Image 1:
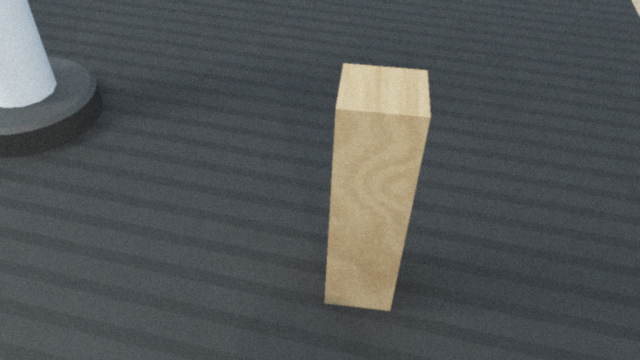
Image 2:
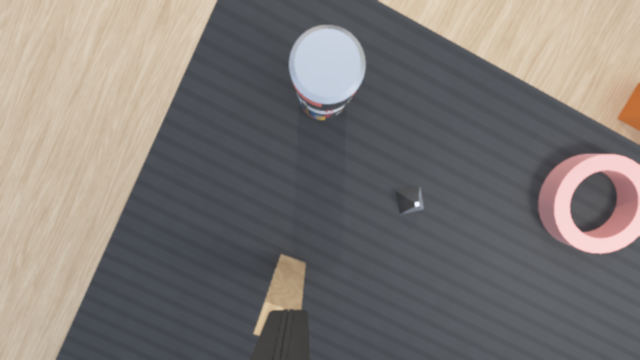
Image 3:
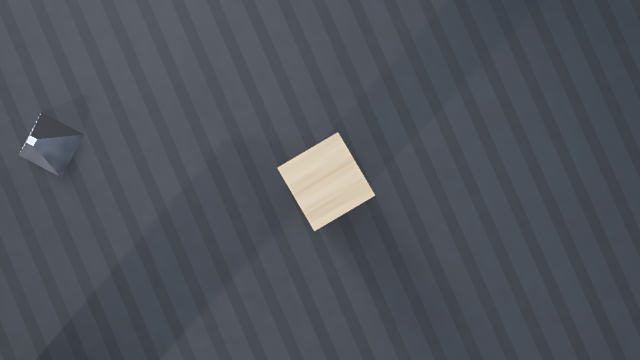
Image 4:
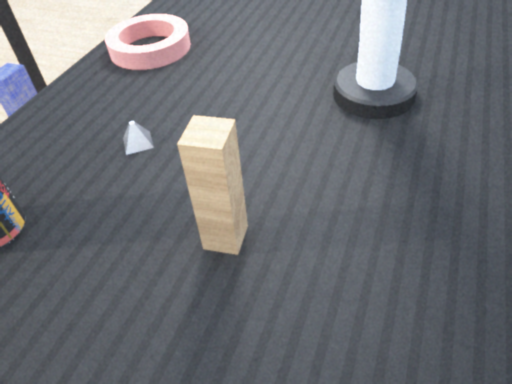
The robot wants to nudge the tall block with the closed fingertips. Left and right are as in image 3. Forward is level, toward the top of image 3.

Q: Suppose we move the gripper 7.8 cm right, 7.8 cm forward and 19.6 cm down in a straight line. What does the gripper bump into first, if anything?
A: The tall block
